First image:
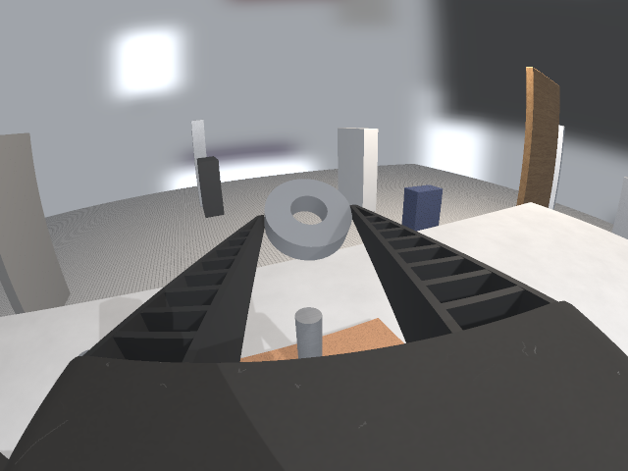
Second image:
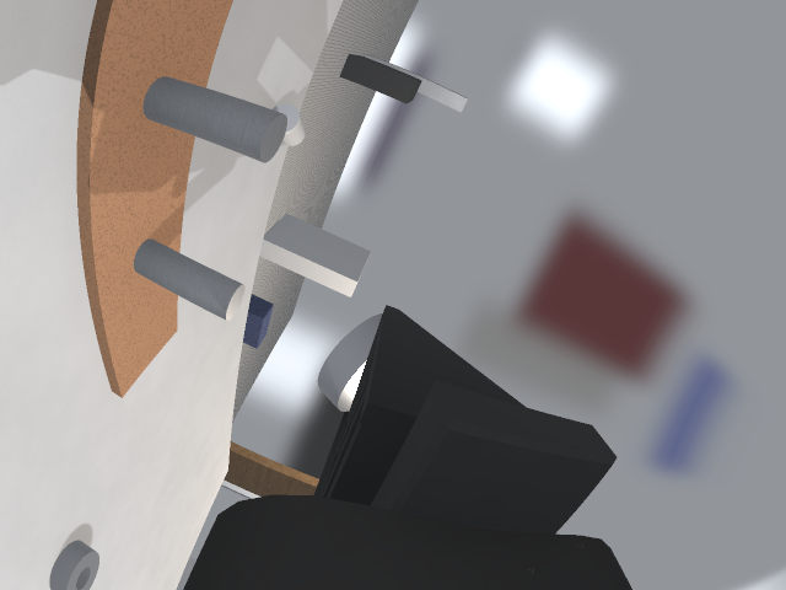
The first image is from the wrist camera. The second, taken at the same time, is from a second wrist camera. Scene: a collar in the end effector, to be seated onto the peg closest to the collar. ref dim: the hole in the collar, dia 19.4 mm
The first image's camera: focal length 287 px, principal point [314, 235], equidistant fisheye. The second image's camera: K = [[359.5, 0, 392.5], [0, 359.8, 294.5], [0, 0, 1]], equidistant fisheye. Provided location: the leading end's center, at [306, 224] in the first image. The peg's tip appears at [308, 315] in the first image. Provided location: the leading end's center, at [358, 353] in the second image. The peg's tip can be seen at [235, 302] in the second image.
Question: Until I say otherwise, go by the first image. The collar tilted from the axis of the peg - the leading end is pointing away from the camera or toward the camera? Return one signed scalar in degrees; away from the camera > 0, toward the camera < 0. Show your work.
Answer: If it were straight, the collar would be seen about 70° from end-on
It's seen about 38° from end-on
Its rear end leans 70 - 38 = 32° toward the camera, so its leading end points away from the camera
Final answer: 32
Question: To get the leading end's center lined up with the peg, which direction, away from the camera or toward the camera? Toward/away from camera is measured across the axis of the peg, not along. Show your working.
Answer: The first image: leading end at [306, 224], peg at [308, 315]
The second image: leading end at [358, 353], peg at [235, 302]
Let g be the gap along the axis, d the offset away from the first image's camera, and s the offset to the right in the first image
s ≈ 0.7 mm
In the first image it looks 49.1 mm out along the axis: 0.79 g + 0.62 d = 49.1
In the second image it looks 56.6 mm out along the axis: 0.96 g + 0.25 d + 0.11 s = 56.6
Solving: g = 57.3 mm, d = 6.2 mm
Final answer: toward
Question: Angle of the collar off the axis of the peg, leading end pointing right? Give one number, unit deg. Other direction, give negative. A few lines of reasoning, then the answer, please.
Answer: Leading end at [306, 224]
10 mm back along its center line: [308, 213]
If it were straight, that would be at [305, 207]
The difference has a component of 2.6 px right
At about 1.88 px/mm, that's 2.6 / 1.88 = 1.4 mm
Its rear end leans asin(1.4 / 10) = 8° that way, so its leading end points left
Final answer: -8
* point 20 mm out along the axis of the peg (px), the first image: [307, 288]
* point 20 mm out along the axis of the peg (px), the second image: [277, 322]
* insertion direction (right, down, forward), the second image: [-0.91, -0.41, -0.11]
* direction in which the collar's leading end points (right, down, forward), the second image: [-0.70, -0.60, 0.40]
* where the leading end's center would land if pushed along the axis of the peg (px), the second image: [241, 299]
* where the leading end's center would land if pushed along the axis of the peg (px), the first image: [309, 308]
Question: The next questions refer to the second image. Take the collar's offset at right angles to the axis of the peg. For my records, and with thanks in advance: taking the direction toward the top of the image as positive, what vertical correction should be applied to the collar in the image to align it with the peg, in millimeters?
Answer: -2.2 mm
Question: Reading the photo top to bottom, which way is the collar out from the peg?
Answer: Toward the top
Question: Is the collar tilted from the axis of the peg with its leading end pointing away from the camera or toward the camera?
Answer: away
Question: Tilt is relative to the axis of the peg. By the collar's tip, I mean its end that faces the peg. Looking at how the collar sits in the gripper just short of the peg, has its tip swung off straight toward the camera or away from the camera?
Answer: Its tip has swung 28° away from the camera.
